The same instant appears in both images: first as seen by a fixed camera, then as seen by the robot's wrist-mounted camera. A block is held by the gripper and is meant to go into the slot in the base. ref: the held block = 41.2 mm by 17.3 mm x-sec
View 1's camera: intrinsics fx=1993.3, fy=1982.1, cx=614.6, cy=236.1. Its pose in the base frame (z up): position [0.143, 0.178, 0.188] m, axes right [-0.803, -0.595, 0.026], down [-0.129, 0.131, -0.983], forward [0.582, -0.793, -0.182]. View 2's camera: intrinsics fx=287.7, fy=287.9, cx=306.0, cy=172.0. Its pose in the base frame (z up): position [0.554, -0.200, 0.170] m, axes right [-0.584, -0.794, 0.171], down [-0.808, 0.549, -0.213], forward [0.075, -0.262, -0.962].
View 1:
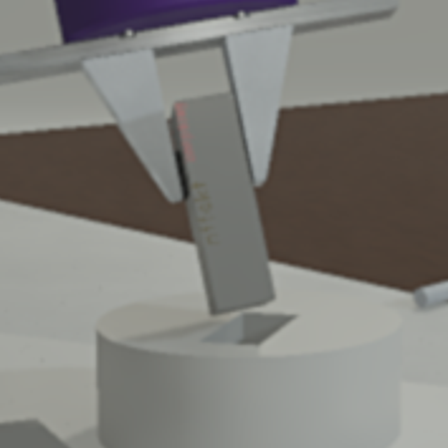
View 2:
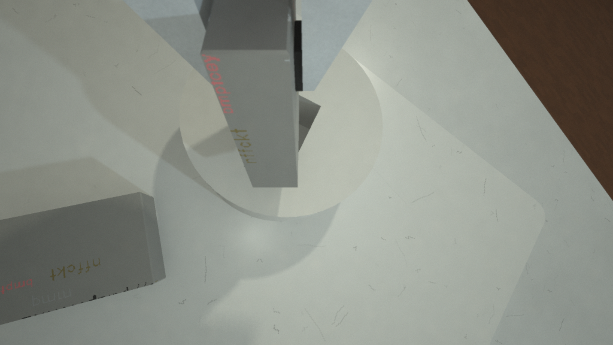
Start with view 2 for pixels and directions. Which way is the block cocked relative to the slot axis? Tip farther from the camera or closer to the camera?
closer
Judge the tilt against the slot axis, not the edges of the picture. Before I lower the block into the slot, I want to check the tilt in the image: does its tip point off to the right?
Yes
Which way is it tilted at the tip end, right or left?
right
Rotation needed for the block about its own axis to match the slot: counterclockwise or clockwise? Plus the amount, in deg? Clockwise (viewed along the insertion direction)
clockwise, 23°
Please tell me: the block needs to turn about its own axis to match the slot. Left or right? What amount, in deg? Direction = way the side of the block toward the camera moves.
left, 23°
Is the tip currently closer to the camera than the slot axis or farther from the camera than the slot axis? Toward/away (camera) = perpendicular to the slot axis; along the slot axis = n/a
closer
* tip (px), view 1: (242, 308)
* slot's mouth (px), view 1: (250, 328)
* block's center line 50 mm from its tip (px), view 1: (208, 147)
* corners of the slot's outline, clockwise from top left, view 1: (198, 342), (243, 311), (300, 314), (259, 345)
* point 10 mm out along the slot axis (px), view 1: (250, 296)
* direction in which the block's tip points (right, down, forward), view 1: [0.21, 0.98, -0.02]
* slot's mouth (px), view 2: (284, 134)
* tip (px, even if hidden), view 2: (277, 143)
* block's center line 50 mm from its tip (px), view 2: (261, 38)
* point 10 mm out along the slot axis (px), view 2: (286, 126)
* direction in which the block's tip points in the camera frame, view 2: [0.00, 0.46, 0.89]
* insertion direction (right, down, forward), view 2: [-0.17, 0.21, 0.96]
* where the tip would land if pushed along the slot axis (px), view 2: (276, 148)
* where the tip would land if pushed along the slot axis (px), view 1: (242, 333)
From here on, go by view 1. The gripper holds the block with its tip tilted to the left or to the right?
The tip is tilted to the right.
